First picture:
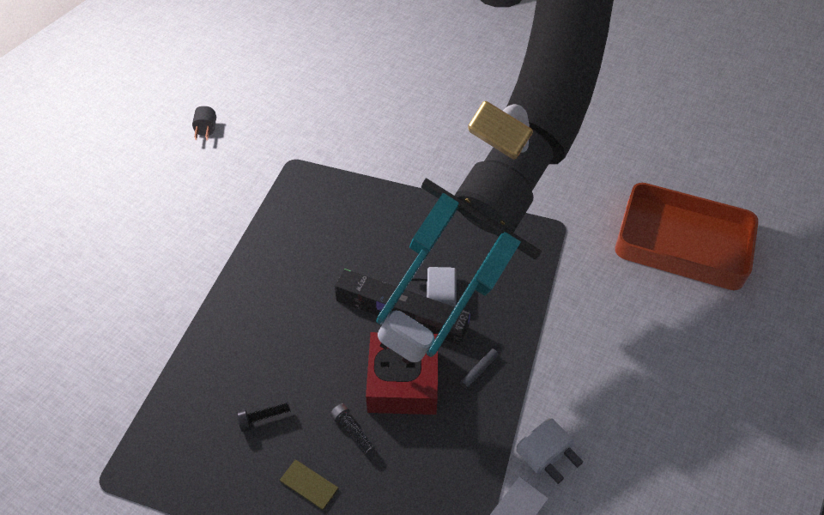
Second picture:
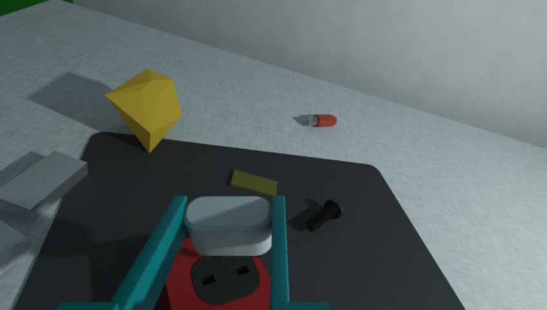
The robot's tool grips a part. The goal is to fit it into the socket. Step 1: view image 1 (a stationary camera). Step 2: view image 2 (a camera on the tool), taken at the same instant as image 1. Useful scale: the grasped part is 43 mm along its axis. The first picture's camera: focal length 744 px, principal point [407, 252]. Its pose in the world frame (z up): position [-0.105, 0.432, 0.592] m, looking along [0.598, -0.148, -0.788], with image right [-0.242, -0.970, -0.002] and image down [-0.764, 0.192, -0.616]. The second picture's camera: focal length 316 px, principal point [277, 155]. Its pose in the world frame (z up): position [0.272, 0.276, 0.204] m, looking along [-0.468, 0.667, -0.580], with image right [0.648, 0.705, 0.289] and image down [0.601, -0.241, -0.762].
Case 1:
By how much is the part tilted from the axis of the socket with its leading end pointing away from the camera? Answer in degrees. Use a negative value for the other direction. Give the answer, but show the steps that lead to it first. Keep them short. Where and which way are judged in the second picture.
Leading end at [236, 254]
30 mm back along its center line: [230, 225]
If it were straight, that would be at [248, 220]
The difference has a component of 9.0 px closer to the camera
At about 1.52 px/mm, that's 9.0 / 1.52 = 5.9 mm
Its tail end leans asin(5.9 / 30) = 11° that way, so its leading end points farther from the camera
Final answer: 11
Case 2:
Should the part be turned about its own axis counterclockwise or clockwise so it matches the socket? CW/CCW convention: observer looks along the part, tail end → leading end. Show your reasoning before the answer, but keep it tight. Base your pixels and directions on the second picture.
Across its leading end, its midline runs from [211, 254] to [261, 254]
Matched to the socket, that would run from [212, 264] to [259, 244]
So it's rolled about 25° clockwise
Final answer: counterclockwise
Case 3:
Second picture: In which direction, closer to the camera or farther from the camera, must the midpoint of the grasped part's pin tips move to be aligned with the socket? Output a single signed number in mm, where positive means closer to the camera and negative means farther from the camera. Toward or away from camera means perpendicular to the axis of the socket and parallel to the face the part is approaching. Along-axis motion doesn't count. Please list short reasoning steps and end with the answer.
The second picture: leading end at [236, 254], socket at [226, 274]
The first picture: leading end at [394, 353], socket at [397, 364]
Let g be the gap along the axis, d the offset away from the second picture's camera, and s the offset to the right in the second picture
s ≈ 1.6 mm
In the second picture it looks 12.0 mm out along the axis: 0.54 g + 0.84 d - 0.01 s = 12.0
In the first picture it looks 9.0 mm out along the axis: 0.49 g - 0.65 d + 0.57 s = 9.0
Solving: g = 19.2 mm, d = 2.0 mm
Final answer: 2.0
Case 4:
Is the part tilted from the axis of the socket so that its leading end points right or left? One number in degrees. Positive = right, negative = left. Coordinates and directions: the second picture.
15
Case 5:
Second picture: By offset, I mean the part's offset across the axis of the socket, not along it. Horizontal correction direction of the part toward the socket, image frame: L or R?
L
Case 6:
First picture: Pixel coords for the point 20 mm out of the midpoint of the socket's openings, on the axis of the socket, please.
[397, 352]
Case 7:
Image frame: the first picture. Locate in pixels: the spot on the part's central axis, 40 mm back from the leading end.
[409, 330]
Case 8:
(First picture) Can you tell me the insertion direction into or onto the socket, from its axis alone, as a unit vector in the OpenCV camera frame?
[0.00, 0.62, 0.79]
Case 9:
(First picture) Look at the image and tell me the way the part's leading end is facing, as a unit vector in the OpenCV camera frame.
[-0.32, 0.58, 0.75]
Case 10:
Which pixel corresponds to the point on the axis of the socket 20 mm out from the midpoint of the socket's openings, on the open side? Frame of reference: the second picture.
[232, 255]
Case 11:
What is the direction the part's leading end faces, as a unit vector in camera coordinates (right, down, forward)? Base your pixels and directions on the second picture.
[0.00, 0.70, 0.71]
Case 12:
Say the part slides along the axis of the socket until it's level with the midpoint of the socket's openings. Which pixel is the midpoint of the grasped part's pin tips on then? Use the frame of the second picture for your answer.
[229, 272]
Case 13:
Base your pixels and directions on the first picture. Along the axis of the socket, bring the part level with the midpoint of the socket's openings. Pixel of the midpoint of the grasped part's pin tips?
[394, 365]
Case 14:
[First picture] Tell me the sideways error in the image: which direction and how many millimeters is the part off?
Left, 2.6 mm
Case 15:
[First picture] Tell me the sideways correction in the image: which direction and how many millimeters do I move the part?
Right, 2.6 mm
